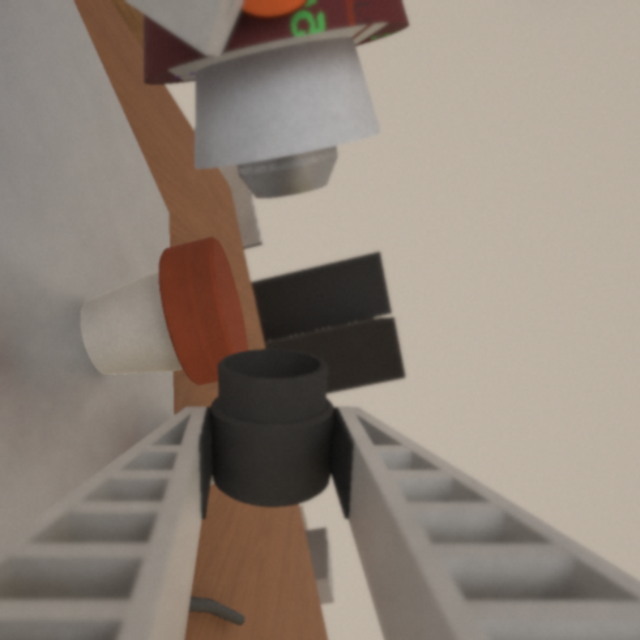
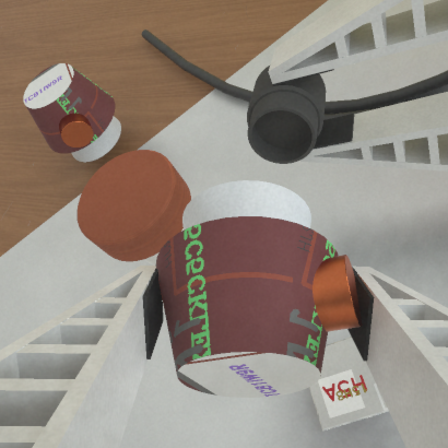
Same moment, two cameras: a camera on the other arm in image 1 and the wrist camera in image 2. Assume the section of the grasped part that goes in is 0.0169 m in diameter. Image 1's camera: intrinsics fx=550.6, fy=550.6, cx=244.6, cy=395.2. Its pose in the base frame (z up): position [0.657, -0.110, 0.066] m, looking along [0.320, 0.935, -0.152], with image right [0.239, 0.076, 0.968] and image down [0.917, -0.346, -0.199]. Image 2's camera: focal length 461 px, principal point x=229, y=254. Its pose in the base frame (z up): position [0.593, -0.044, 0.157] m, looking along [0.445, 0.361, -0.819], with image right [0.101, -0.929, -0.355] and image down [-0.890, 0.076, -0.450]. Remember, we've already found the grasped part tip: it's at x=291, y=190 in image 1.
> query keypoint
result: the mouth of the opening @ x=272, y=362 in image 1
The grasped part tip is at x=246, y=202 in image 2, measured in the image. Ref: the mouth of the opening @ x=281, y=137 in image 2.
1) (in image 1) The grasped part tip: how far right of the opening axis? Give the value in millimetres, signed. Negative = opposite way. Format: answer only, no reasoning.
+3
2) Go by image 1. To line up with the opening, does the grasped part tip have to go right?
No
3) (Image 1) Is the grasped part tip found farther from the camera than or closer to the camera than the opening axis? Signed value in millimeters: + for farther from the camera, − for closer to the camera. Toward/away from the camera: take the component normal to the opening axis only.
+5
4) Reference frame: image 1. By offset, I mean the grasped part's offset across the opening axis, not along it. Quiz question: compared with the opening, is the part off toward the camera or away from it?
Away from it
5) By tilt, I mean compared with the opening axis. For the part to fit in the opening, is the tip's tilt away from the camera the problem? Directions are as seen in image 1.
Yes
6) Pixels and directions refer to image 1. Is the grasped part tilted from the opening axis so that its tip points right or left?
Right
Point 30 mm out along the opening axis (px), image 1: x=275, y=188
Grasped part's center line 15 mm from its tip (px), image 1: x=277, y=93
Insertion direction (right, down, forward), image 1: [0.00, 0.94, 0.35]
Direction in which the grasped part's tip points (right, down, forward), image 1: [0.18, 0.88, 0.44]
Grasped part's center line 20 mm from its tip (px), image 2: x=247, y=270
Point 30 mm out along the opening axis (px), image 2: x=268, y=208
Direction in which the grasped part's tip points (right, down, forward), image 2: [0.01, -0.84, 0.54]
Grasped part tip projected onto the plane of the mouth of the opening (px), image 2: x=262, y=132
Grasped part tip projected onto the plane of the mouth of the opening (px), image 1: x=287, y=355
